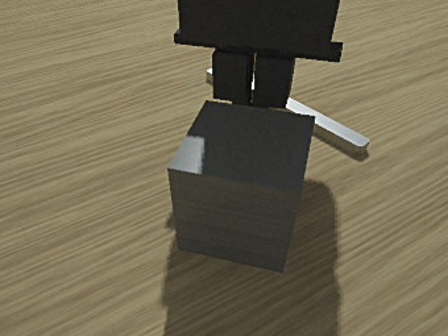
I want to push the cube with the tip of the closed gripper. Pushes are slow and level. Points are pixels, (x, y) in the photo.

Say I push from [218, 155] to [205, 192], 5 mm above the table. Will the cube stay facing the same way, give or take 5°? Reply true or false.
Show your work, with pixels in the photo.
In the photo, it goes mostly down.
The center of mass is at [243, 185]. Projected to the push's height, it's at [241, 215].
The push's line passes left of the center of mass.
Pushing down, left of the center of mass, turns it counterclockwise.
Answer: false
